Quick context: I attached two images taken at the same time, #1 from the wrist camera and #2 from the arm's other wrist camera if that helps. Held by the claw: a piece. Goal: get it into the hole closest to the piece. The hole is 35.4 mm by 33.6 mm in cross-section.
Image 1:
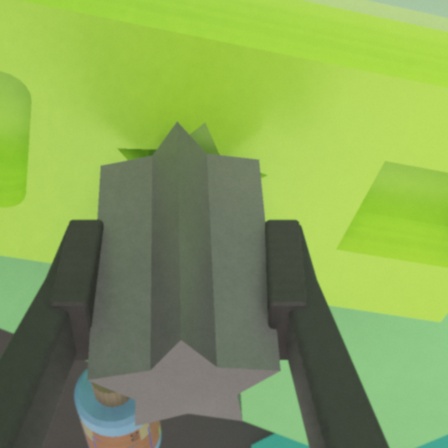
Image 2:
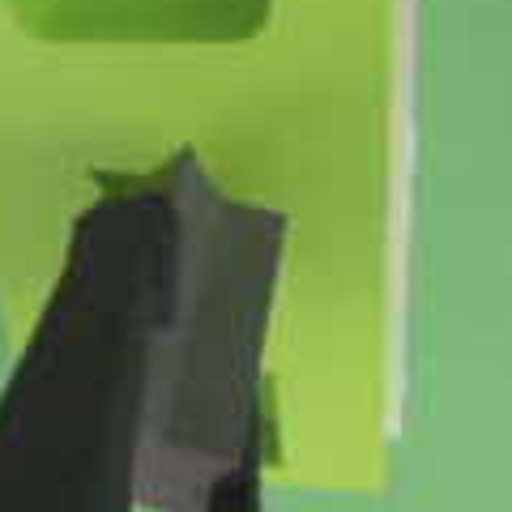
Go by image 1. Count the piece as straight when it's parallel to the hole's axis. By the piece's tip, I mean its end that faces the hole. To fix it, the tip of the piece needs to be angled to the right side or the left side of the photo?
It needs to be angled to the right side.
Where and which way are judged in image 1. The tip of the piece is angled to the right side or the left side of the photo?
It is angled to the left side.
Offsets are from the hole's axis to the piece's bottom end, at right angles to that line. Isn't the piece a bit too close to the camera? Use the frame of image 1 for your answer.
Yes
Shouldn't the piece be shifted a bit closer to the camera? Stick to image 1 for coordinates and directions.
No
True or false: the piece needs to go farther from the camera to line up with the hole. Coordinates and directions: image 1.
True
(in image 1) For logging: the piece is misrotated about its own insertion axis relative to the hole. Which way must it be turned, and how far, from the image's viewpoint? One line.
clockwise 13 degrees
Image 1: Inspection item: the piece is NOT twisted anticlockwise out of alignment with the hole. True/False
False
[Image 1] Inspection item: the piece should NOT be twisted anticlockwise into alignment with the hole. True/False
True
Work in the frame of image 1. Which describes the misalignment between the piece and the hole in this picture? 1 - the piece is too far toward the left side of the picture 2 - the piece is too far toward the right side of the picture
1
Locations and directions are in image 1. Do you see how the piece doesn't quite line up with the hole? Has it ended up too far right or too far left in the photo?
It's ended up too far left.
